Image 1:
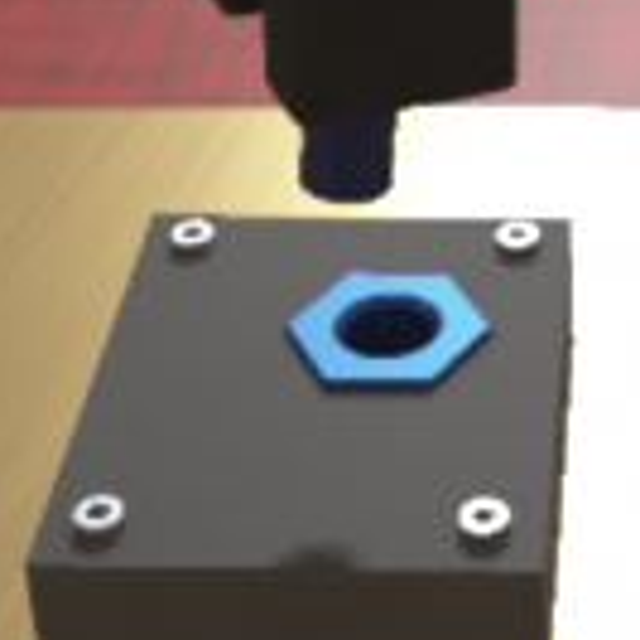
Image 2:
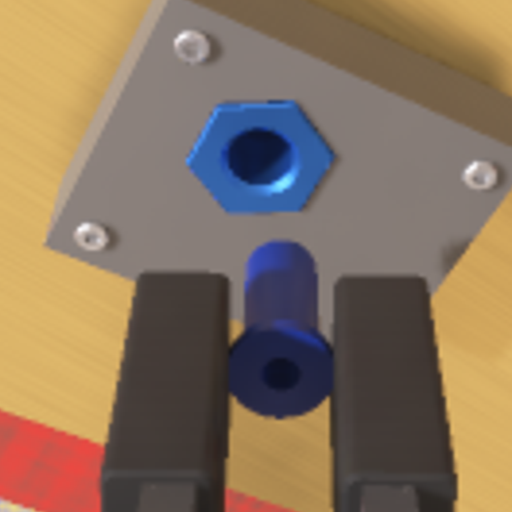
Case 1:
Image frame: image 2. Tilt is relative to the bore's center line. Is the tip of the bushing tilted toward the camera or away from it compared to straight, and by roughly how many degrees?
Away from the camera, 7°
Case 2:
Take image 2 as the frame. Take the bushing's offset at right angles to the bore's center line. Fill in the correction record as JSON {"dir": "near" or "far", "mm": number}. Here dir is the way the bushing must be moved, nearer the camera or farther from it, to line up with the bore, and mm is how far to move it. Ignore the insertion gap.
{"dir": "near", "mm": 4.1}
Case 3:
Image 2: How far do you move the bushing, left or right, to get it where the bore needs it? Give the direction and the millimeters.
3.1 mm left
